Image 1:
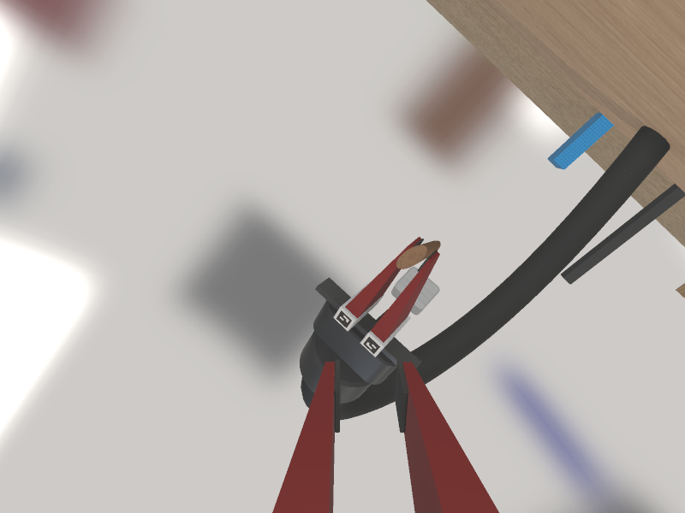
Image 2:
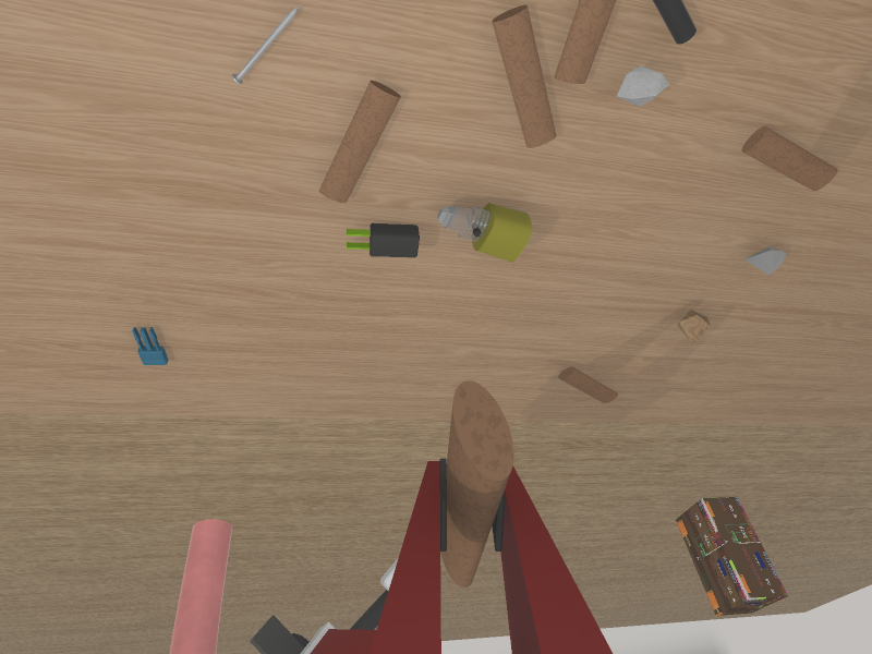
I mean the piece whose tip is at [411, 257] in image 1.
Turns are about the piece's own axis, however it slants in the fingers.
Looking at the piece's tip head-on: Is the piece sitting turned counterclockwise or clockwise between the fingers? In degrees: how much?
Clockwise, 15°
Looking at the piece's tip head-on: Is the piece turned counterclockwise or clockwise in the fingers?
Clockwise
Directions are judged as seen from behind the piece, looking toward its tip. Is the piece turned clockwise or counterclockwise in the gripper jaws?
Counterclockwise
